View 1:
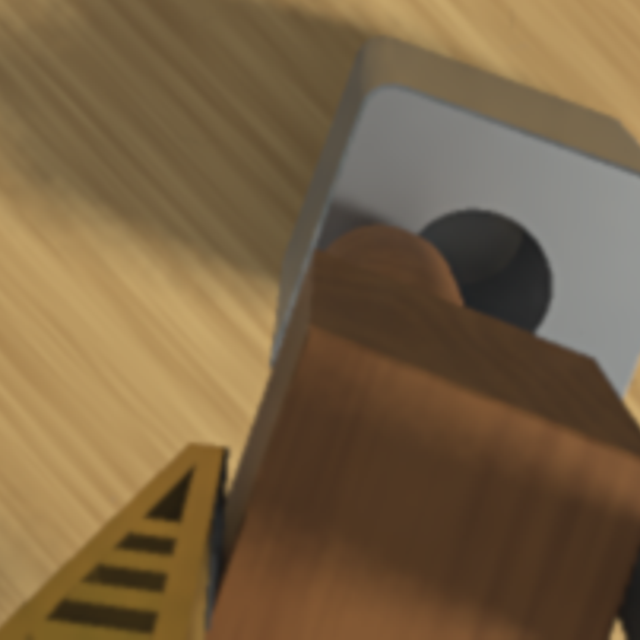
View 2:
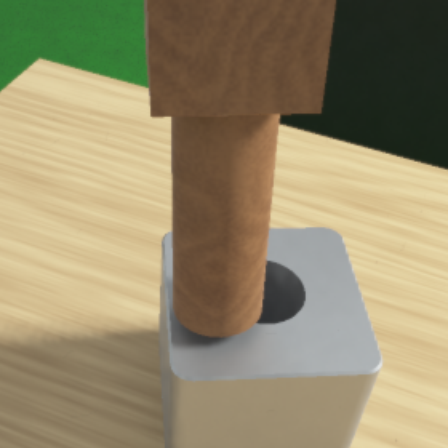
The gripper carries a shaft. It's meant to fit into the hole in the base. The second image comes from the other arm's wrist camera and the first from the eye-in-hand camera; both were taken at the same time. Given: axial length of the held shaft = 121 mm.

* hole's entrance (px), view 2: (262, 290)
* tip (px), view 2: (217, 305)

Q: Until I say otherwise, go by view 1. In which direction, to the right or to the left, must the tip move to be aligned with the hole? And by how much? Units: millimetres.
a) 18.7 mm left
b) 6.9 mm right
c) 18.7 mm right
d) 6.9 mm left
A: c

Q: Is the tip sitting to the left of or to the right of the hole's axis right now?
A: left

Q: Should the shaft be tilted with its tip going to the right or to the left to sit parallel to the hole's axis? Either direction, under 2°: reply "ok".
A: ok
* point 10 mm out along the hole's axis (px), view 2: (265, 270)
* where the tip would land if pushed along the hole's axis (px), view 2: (216, 311)

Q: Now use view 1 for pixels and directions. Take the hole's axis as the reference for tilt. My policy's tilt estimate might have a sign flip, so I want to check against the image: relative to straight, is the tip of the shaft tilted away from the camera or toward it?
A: The tip is tilted away from the camera.

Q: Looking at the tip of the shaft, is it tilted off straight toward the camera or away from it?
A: Away
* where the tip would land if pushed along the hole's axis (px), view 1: (381, 294)
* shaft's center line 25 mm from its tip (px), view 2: (219, 245)
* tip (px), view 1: (382, 299)
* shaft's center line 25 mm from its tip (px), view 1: (387, 333)
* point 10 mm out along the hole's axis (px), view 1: (481, 302)
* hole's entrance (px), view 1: (475, 283)

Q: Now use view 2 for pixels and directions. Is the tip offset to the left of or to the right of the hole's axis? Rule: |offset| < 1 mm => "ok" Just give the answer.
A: left

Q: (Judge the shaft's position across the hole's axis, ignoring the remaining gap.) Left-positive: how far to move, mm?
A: -14.0 mm

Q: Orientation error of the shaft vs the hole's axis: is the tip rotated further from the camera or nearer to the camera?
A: nearer
